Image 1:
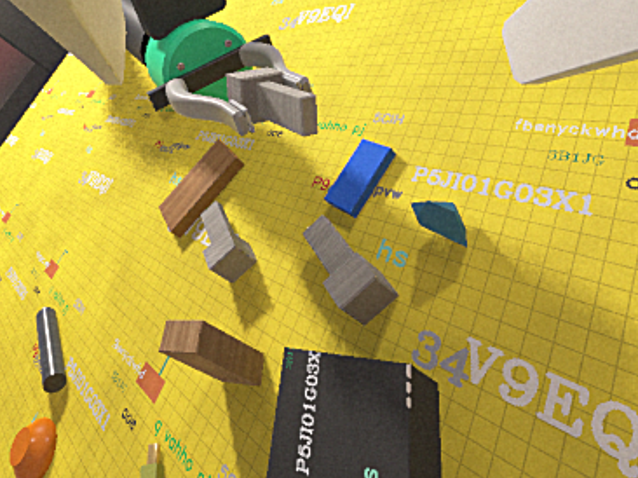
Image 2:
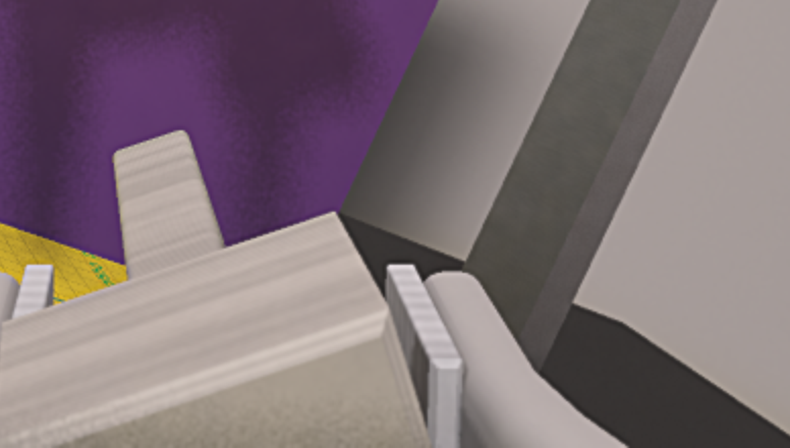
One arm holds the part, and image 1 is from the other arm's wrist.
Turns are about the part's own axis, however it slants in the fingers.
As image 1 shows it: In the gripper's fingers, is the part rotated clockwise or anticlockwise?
clockwise

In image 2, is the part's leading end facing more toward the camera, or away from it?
away

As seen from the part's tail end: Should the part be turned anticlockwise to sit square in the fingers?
no
